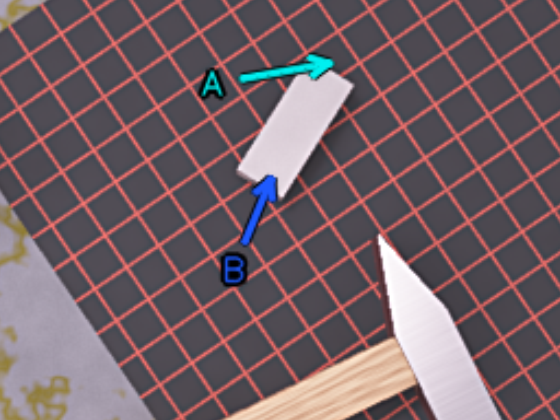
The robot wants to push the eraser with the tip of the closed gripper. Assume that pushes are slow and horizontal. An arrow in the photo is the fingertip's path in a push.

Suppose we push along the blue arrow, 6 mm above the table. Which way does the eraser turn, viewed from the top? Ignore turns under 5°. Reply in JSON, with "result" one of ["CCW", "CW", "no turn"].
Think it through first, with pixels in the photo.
The push goes from [244, 242] to [270, 179].
In the photo, it goes mostly up.
The center of mass is at [294, 129].
The push's line passes through the center of mass.
Pushing up, through the center of mass, slides it with almost no turn.
Answer: {"result": "no turn"}
